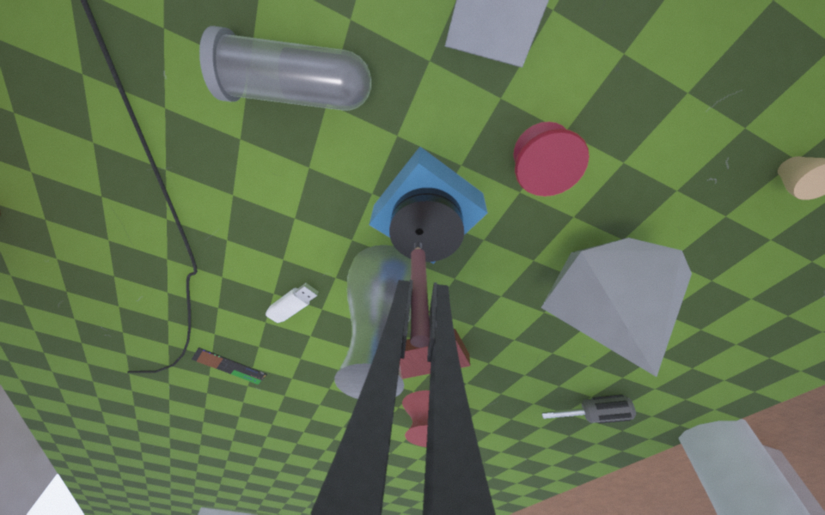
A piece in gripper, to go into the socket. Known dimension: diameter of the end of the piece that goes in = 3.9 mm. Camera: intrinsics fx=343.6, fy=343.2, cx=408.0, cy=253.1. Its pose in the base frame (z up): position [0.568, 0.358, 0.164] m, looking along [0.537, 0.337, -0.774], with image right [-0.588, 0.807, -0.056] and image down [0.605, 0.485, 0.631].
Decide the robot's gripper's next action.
Tilt the piece's rear end 3 deg left, pivoting on its leading end. Shift the piece 3.8 mm toward the camera. Then slide it straight in.

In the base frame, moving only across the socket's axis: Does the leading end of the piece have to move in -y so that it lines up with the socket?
Yes

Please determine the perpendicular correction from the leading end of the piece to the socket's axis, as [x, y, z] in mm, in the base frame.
[-3.4, -1.8, 0.0]

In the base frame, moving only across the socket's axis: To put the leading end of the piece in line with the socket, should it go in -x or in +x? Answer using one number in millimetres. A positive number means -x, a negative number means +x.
+3.4

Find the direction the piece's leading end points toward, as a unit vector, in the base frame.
[0.01, -0.06, -1.00]
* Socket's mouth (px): (419, 231)
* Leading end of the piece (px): (417, 244)
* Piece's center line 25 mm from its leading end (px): (418, 278)
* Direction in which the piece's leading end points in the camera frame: [0.00, -0.65, 0.76]
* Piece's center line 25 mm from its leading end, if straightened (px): (415, 277)
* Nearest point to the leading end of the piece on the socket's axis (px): (419, 238)
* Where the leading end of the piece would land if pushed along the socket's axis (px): (418, 237)
